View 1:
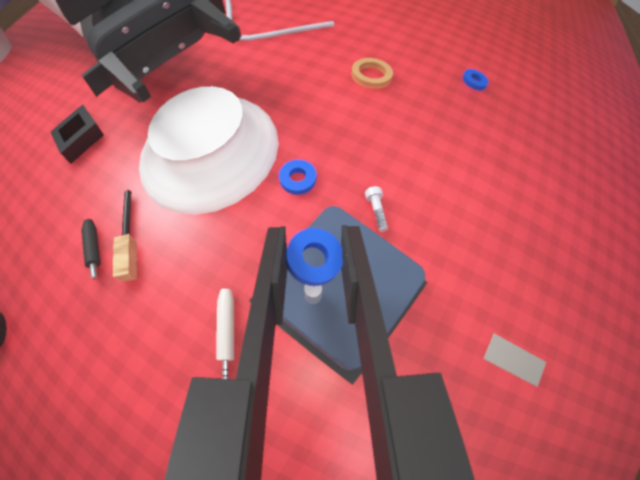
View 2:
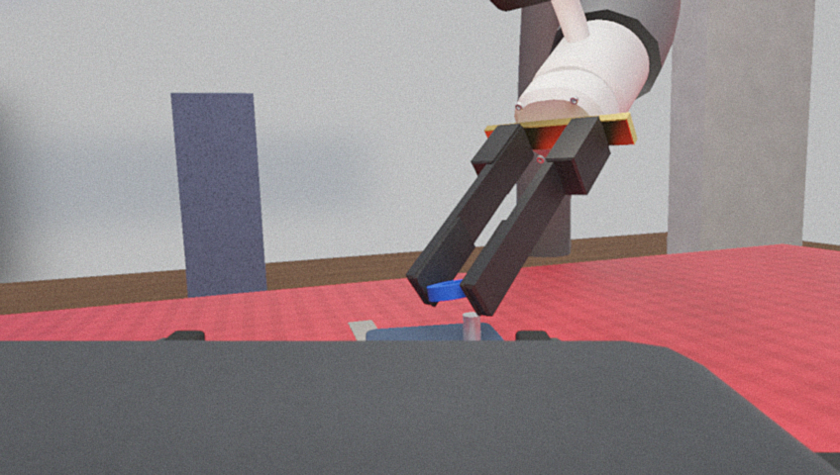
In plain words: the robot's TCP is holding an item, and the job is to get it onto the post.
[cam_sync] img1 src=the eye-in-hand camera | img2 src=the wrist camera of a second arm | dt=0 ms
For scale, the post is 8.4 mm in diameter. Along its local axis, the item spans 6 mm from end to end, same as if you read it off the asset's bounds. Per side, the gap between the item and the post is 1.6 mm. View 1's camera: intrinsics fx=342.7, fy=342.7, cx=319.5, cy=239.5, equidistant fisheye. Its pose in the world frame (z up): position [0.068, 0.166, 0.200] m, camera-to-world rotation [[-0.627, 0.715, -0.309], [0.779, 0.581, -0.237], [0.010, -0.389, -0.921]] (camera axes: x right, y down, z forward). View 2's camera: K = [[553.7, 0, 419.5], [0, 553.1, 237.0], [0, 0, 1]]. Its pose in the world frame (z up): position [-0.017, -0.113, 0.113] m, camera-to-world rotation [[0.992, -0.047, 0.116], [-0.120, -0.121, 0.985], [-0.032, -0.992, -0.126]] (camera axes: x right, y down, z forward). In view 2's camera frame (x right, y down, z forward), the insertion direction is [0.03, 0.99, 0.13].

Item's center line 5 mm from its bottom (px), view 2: [454, 285]
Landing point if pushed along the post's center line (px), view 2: [457, 319]
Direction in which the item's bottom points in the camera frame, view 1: [-0.21, 0.38, 0.90]
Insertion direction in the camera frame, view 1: [-0.01, 0.39, 0.92]
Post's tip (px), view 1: [313, 288]
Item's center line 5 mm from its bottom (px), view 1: [314, 255]
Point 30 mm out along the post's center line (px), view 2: [470, 252]
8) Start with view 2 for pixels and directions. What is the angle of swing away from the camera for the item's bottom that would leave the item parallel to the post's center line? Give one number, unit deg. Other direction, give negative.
+7
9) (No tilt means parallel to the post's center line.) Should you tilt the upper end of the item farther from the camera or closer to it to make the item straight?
closer
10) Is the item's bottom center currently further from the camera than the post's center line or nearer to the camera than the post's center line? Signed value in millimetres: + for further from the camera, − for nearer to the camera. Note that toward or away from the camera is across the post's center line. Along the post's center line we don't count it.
-8.2
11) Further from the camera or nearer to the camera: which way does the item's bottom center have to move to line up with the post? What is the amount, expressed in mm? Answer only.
8.2 mm further
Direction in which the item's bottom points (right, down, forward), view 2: [0.17, 0.98, -0.01]
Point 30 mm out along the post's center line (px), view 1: [312, 268]
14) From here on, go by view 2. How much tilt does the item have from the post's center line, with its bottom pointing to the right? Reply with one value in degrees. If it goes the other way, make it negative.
+9
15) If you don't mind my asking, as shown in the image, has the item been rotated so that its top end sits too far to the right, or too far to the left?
Its top end sits 9° too far to the left.
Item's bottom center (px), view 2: [456, 296]
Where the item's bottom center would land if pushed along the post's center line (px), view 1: [313, 267]
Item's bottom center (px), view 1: [312, 259]
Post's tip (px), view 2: [471, 314]
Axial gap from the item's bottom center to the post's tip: 10.9 mm
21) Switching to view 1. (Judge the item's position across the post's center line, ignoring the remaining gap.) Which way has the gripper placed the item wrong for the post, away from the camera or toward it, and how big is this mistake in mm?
Away from the camera, 10.7 mm.
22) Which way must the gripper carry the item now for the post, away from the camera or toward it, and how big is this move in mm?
Toward the camera, 10.7 mm.
